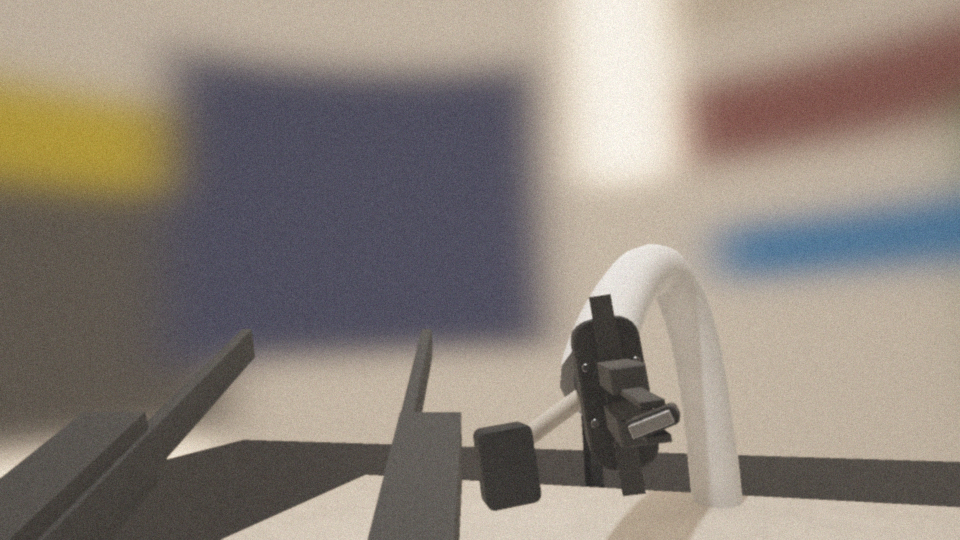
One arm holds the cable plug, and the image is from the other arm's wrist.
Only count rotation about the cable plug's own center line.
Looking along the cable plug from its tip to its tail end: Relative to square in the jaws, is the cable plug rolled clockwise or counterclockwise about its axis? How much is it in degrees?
counterclockwise, 16°
